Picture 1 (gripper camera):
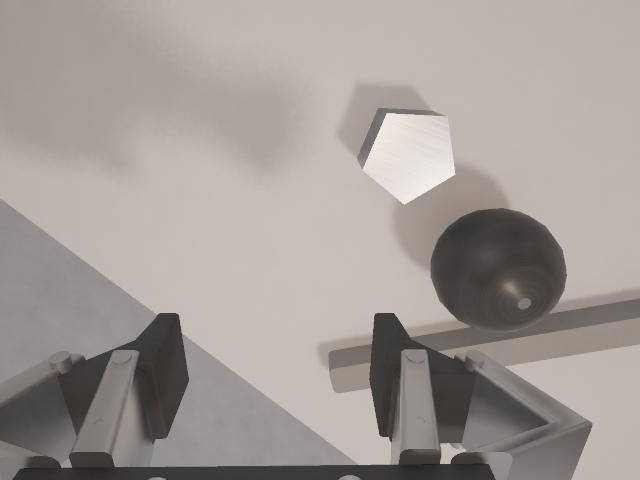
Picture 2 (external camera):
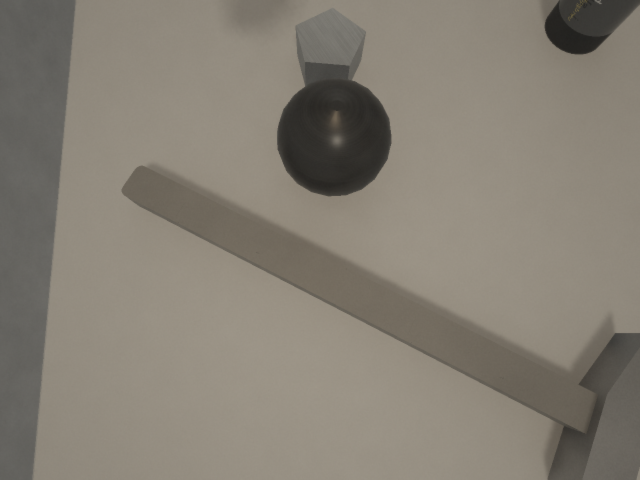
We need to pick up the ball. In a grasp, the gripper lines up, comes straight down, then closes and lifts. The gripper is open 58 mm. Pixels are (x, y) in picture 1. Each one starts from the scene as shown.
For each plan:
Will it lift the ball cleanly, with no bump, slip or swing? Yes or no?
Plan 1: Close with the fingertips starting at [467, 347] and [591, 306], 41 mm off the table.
No
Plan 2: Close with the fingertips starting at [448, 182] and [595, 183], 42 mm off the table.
No
